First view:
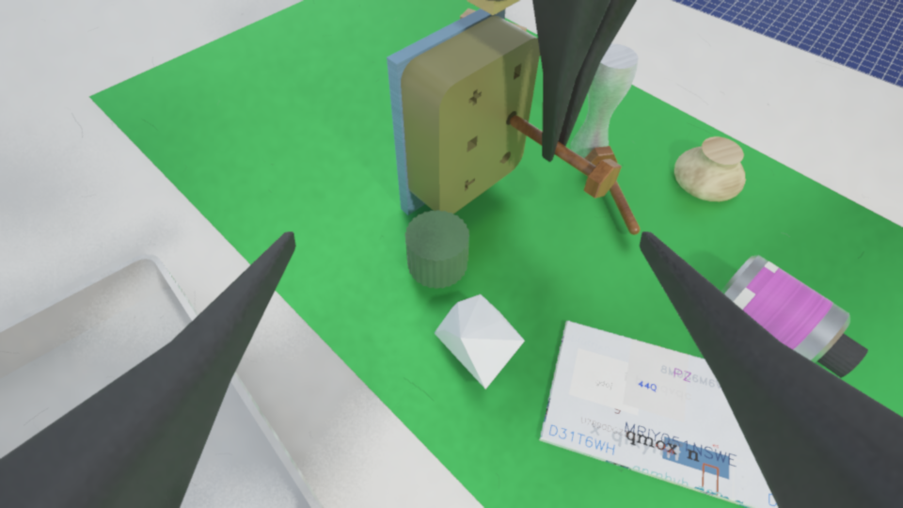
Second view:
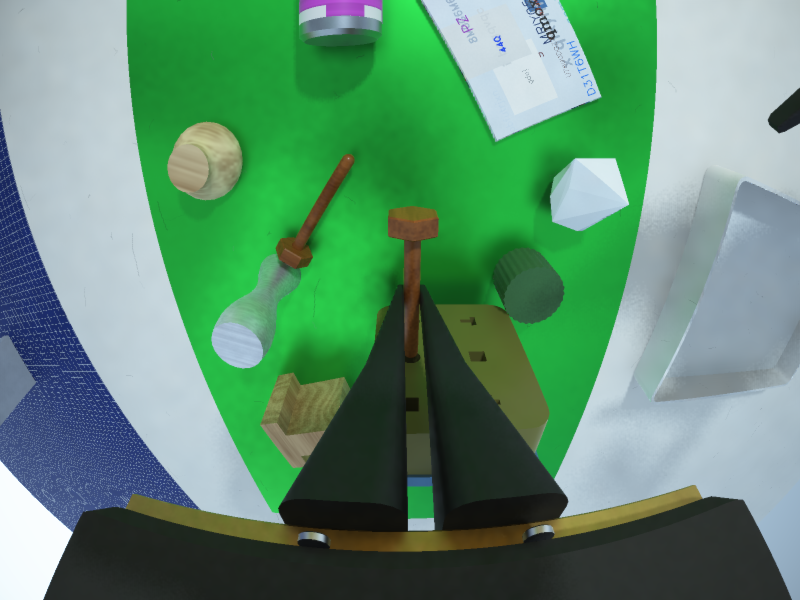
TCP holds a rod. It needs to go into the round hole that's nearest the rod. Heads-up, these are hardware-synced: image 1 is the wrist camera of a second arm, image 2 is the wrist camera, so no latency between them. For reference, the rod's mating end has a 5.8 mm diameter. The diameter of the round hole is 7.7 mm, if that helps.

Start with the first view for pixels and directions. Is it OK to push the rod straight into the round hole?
Yes. It's lined up and straight, so push it straight in.
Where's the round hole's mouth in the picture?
(511, 118)
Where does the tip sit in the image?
(511, 118)
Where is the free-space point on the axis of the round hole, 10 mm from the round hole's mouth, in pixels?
(526, 128)
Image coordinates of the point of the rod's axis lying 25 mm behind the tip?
(551, 144)
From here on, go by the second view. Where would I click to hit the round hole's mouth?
(410, 357)
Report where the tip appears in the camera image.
(410, 356)
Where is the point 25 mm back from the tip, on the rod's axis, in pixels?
(411, 301)
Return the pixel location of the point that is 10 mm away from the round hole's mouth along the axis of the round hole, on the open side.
(411, 336)
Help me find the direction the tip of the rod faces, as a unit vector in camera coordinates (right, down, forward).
[0.00, 0.87, 0.49]
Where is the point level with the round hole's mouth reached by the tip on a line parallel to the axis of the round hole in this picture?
(410, 356)
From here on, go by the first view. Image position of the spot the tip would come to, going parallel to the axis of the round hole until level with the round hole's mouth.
(511, 118)
